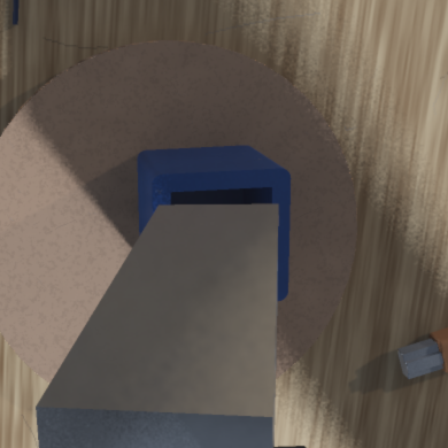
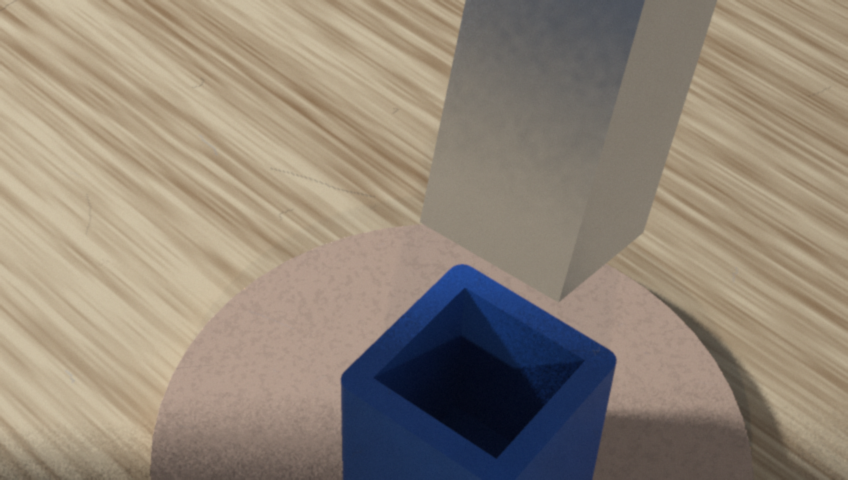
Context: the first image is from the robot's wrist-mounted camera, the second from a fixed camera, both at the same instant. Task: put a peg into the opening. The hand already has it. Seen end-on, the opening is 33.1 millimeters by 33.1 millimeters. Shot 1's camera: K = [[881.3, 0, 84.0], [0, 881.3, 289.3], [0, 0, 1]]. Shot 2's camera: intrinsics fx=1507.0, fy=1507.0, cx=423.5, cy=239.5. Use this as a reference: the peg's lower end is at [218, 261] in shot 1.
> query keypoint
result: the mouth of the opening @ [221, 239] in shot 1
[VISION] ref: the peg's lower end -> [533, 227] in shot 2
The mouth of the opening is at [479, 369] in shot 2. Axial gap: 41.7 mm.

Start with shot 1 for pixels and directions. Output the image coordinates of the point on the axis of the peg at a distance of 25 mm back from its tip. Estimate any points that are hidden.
[211, 288]
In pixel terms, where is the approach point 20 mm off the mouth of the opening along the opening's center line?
[233, 254]
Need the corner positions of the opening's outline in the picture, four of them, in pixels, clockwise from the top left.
[170, 192], [272, 187], [270, 284], [172, 290]
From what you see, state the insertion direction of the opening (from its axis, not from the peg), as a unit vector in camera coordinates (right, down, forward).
[-0.03, -0.29, 0.96]
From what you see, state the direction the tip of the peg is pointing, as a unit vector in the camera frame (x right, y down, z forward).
[0.21, -0.31, 0.93]
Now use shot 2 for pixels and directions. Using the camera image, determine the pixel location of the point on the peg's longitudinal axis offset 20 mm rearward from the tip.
[555, 144]
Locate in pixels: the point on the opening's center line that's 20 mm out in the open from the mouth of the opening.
[485, 311]
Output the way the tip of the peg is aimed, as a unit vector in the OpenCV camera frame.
[-0.17, 0.79, 0.59]
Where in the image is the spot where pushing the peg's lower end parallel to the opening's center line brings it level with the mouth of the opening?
[517, 355]
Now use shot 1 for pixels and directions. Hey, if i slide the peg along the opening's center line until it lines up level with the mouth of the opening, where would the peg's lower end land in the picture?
[196, 228]
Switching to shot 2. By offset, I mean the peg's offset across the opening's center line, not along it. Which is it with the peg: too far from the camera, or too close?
Too far from the camera, 5.0 mm.
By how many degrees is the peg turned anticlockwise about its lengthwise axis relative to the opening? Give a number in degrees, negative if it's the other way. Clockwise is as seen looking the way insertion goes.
0
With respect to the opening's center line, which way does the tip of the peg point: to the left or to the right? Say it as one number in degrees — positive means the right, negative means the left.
-7
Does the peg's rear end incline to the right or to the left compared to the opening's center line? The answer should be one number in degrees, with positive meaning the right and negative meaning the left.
+7
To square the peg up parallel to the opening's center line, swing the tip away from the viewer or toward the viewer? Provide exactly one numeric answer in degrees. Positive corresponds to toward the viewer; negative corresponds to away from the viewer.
-12
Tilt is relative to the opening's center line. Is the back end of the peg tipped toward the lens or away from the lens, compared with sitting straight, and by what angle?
Away from the lens, 12°
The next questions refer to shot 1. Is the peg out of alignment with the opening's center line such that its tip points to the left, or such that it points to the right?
Right
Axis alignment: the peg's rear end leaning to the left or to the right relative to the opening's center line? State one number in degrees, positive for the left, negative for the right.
+14
